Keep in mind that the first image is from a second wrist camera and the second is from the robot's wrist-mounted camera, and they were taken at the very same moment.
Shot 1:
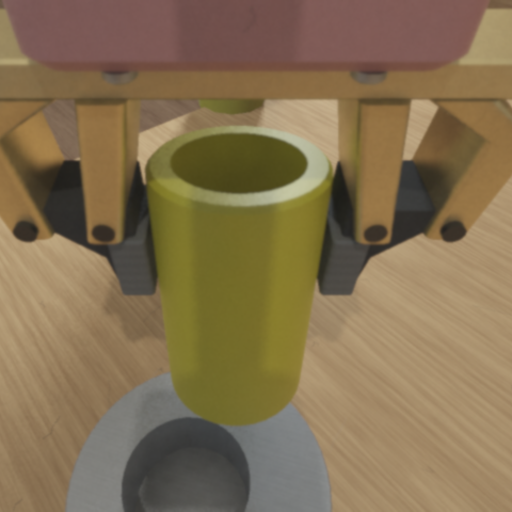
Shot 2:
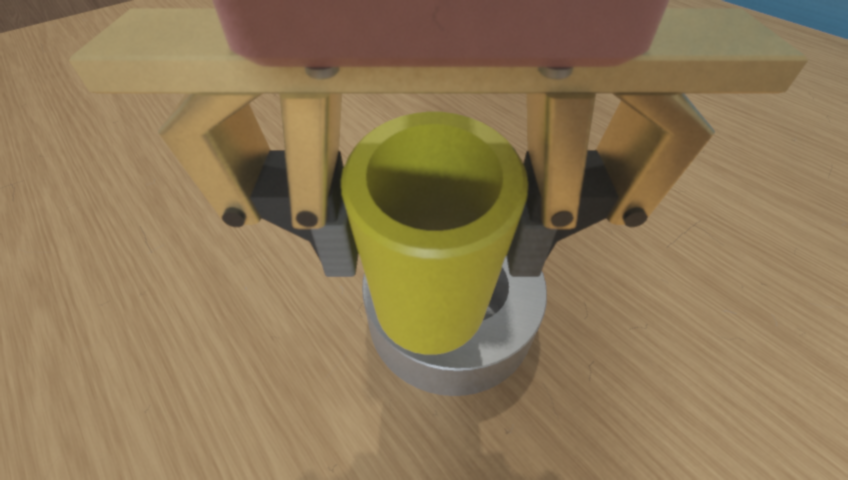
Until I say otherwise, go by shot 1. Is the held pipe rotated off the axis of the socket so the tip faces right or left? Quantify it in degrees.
Left, 1 degree
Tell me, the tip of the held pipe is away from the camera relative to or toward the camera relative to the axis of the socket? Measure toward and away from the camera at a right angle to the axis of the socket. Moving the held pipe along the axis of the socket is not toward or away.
Away
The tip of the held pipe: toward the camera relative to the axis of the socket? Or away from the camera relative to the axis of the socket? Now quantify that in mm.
Away, 22.2 mm
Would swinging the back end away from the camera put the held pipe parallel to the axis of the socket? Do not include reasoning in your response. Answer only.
No
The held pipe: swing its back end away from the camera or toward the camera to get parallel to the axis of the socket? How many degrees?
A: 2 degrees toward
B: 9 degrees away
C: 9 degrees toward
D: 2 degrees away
C
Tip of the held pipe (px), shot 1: (235,366)
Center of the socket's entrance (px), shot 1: (186,480)
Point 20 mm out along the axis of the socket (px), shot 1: (181,456)
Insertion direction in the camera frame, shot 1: [0.00, 0.69, 0.73]
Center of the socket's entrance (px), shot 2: (463,282)
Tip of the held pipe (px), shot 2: (430,299)
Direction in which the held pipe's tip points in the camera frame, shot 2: [0.00, 0.51, 0.86]
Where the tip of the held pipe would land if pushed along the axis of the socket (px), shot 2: (429,333)
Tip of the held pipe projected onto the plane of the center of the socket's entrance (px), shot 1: (234,404)
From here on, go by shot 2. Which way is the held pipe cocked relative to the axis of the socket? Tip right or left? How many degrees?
Left, 1 degree
